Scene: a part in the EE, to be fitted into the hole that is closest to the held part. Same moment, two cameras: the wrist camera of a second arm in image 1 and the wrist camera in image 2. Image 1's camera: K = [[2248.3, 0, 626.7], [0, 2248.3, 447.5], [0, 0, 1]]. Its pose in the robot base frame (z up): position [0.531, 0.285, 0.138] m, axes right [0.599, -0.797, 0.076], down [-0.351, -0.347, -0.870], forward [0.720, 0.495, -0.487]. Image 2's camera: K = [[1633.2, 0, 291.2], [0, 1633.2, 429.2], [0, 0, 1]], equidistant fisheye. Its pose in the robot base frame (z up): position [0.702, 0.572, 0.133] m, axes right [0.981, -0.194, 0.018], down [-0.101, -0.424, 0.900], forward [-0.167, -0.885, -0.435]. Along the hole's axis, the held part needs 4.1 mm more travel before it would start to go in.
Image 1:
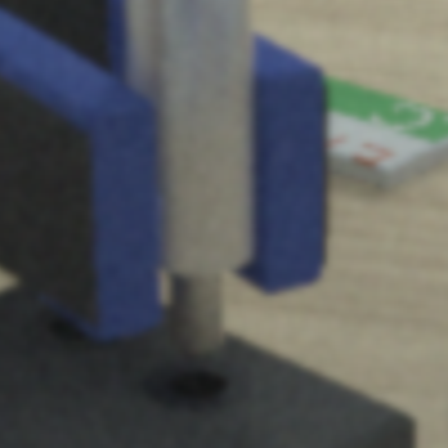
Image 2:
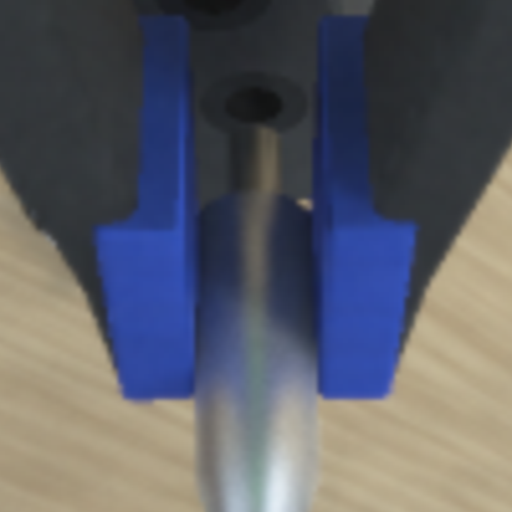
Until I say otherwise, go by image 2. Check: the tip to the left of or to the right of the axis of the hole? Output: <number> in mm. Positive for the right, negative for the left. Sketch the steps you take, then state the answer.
Tip at (254, 135), hole at (254, 105)
Gap along the axis ≈ 4.1 mm
Pushed straight in, it lands at (253, 104)
Its miss has a component of 0.1 px to the left
Scale that way ≈ 9.49 px/mm
Offset = 0.1 / 9.49 = 0.0 mm
So: 0.0
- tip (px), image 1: (196, 348)
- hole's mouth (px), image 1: (198, 384)
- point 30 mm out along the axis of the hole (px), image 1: (193, 110)
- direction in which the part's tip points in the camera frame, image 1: [-0.08, 0.87, 0.49]
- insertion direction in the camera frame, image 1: [-0.08, 0.87, 0.49]
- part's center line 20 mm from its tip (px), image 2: (255, 300)
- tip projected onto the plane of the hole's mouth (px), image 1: (196, 383)
